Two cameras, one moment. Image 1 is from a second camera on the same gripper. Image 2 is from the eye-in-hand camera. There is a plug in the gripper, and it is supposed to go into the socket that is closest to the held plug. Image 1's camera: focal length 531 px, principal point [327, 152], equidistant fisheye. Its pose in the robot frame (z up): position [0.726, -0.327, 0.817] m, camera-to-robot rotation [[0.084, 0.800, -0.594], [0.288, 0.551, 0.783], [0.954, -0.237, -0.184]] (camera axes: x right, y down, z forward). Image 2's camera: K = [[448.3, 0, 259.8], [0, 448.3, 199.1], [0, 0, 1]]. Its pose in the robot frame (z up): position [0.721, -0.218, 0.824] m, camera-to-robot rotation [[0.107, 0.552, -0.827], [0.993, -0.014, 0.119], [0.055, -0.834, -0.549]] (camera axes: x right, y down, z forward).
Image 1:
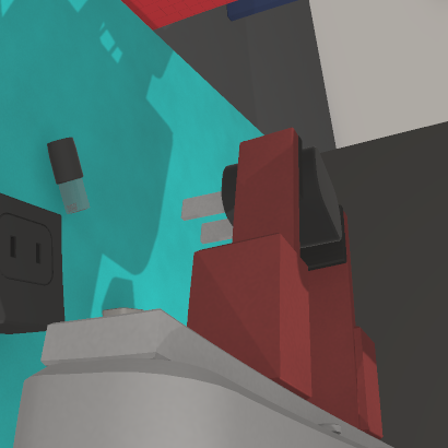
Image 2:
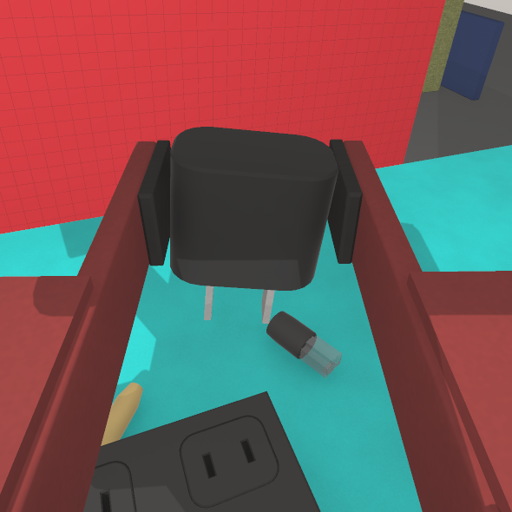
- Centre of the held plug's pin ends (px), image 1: [192, 222]
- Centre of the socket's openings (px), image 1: [26, 250]
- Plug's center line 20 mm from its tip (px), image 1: [257, 209]
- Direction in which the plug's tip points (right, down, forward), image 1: [-0.97, 0.22, 0.13]
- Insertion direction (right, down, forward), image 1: [-0.95, 0.24, 0.18]
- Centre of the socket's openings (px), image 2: [228, 457]
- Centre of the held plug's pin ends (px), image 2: [236, 312]
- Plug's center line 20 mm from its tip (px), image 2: [245, 241]
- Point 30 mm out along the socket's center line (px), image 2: [230, 401]
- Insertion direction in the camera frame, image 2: [-0.05, 0.83, 0.55]
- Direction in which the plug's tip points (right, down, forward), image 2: [-0.11, 0.84, 0.53]
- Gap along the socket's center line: 68 mm
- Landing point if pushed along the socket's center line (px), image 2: [231, 466]
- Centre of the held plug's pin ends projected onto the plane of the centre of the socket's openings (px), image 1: [25, 257]

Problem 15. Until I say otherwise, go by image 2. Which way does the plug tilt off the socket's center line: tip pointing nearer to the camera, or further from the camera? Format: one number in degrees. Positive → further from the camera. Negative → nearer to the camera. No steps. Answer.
-1

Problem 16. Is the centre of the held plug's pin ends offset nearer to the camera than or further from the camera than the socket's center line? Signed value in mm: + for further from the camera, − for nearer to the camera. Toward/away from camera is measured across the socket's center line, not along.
-3

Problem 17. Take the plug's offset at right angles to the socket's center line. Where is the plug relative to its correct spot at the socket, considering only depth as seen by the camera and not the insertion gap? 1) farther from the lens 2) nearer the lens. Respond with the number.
2

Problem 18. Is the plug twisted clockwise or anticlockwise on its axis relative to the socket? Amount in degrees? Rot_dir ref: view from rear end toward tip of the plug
20° clockwise

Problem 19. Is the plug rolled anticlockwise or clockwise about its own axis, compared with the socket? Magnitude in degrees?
20° clockwise

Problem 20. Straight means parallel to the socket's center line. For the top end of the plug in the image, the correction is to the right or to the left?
left
